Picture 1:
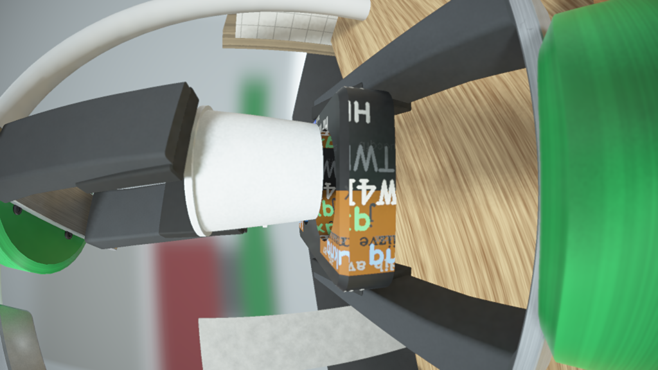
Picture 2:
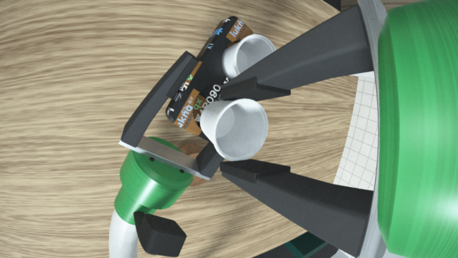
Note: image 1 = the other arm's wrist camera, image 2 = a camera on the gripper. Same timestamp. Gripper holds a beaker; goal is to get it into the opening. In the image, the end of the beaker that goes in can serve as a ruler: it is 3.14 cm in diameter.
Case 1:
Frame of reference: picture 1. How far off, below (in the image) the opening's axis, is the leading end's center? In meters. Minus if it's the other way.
-0.005
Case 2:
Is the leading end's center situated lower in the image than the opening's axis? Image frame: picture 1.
No
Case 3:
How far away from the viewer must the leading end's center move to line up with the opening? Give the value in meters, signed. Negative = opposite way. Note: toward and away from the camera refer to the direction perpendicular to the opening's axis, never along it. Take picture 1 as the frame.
0.007
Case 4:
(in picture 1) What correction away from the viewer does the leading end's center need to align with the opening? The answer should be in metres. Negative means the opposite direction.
0.007
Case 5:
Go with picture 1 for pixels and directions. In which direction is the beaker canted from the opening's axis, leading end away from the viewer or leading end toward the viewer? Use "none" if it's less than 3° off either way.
none
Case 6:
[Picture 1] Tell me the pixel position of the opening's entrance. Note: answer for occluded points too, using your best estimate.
(322, 185)
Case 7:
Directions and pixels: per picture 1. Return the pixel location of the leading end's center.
(313, 171)
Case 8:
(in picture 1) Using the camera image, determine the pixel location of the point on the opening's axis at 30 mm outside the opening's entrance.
(237, 184)
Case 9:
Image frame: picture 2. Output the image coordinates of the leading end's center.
(218, 120)
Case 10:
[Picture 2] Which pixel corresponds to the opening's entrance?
(215, 109)
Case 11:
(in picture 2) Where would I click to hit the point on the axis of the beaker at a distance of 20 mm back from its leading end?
(230, 125)
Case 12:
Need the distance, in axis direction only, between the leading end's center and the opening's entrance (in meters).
0.004 m
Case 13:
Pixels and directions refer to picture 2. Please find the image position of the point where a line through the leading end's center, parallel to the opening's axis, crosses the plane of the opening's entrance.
(215, 119)
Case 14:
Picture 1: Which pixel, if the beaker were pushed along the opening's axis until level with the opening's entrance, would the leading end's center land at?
(326, 171)
